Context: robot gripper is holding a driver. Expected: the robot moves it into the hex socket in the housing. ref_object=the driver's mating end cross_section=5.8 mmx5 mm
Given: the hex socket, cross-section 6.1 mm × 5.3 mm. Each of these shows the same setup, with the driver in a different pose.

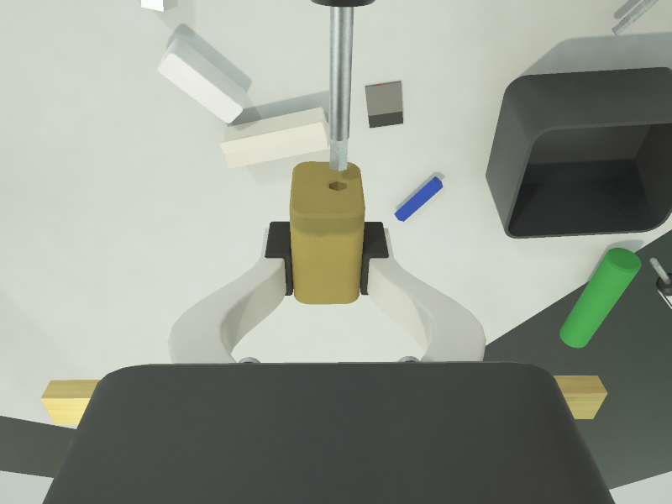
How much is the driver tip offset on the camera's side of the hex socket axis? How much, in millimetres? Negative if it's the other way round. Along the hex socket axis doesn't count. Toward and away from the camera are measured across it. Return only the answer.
0

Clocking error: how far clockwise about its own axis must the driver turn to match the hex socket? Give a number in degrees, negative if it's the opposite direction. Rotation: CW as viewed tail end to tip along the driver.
0

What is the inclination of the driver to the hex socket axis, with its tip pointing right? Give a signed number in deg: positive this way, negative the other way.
0
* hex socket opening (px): (337, 184)
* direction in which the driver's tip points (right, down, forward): [-0.02, 0.78, 0.62]

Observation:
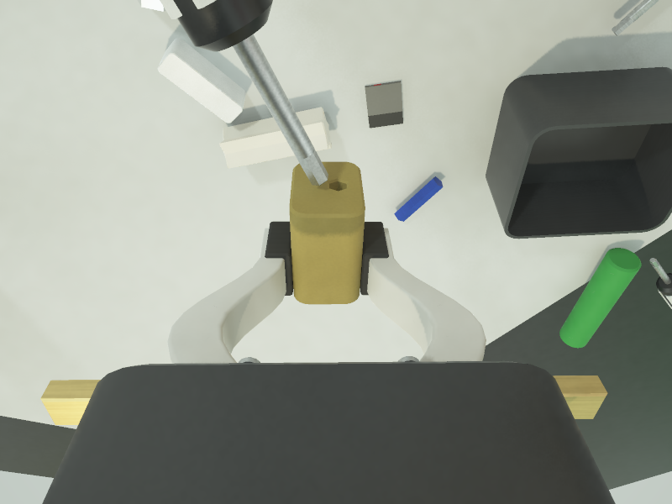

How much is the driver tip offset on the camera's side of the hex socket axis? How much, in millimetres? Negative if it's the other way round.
+3

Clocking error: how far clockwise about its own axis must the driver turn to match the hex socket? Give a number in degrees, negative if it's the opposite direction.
-5

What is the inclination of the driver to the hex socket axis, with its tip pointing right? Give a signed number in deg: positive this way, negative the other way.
+25
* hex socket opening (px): (337, 184)
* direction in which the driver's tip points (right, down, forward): [0.41, 0.68, 0.61]
